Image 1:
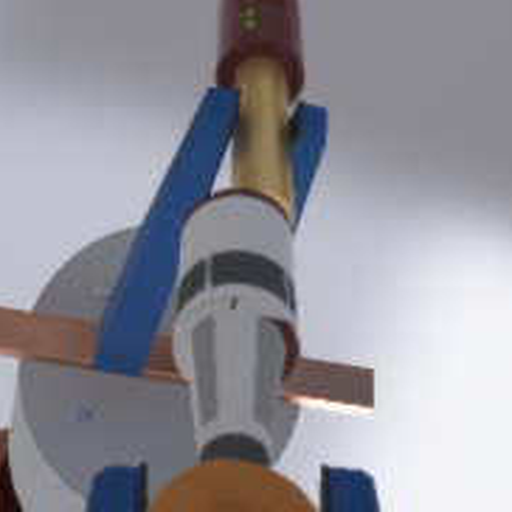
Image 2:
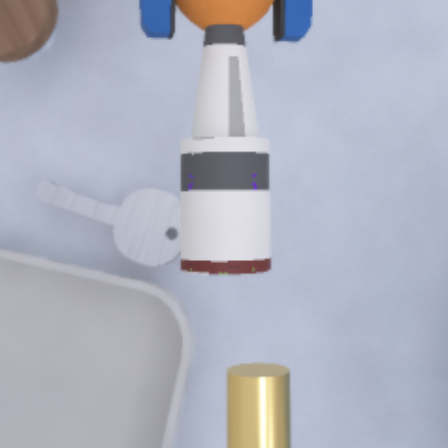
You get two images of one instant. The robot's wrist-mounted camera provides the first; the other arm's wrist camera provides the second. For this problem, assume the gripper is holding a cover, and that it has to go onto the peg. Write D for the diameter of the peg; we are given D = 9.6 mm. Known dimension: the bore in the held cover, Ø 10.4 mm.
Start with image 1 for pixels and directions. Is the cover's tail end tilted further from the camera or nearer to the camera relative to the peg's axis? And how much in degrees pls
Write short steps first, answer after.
If it were straight, the cover would be seen about 39° from end-on
It's seen about 37° from end-on
Its tail end leans 39 - 37 = 2° nearer to the camera, so its leading end points further from the camera
=> nearer, 2°

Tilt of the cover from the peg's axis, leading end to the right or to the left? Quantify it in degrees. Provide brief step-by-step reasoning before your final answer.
Leading end at (237,233)
30 mm back along its center line: (234,407)
If it were straight, that would be at (234,411)
The difference has a component of 0.2 px to the right
At about 9.07 px/mm, that's 0.2 / 9.07 = 0.0 mm
Its tail end leans asin(0.0 / 30) = 0° that way
=> 0°

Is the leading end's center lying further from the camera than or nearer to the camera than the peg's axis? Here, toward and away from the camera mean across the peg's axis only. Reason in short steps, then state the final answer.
Image 1: leading end at (237,233), peg at (262,218)
Image 2: leading end at (225,270), peg at (258,369)
Let g be the gap along the axis, d the offset away from image 1's camera, and s the offset to the right in image 1
s ≈ -3.5 mm
In image 1 it looks 1.9 mm out along the axis: 0.62 g + 0.79 d + 0.01 s = 1.9
In image 2 it looks 15.1 mm out along the axis: 0.98 g - 0.21 d + 0.05 s = 15.1
Solving: g = 13.8 mm, d = -8.4 mm
=> nearer
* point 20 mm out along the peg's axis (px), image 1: (263,316)
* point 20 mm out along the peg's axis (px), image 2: (257,234)
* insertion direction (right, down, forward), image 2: [0.00, 0.99, -0.16]
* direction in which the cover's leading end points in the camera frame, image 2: [0.01, 0.98, -0.18]
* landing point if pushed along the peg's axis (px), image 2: (225,359)
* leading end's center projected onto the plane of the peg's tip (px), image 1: (238,170)
